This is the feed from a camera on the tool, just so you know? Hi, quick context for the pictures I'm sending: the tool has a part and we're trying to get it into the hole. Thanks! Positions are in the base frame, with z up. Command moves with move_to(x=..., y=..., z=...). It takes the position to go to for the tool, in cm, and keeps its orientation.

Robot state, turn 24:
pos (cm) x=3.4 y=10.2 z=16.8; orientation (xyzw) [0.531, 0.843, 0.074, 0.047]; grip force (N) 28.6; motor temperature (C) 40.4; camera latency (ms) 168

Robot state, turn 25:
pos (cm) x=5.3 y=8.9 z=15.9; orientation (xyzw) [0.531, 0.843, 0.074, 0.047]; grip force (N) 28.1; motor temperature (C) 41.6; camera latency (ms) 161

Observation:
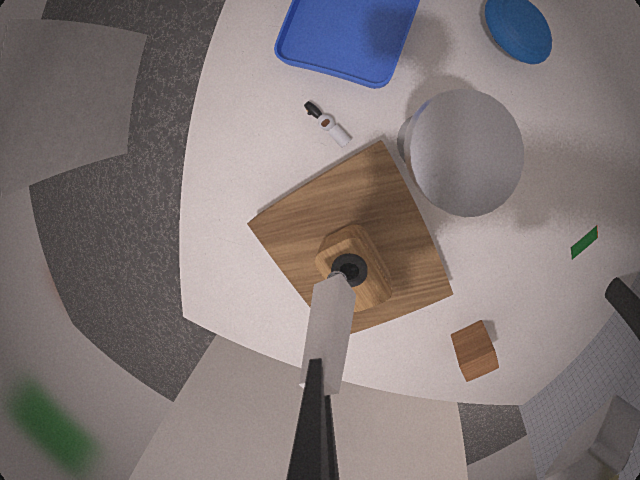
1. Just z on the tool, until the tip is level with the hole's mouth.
move_to(x=5.3, y=8.9, z=14.8)
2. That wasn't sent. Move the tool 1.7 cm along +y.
move_to(x=5.3, y=10.6, z=15.9)
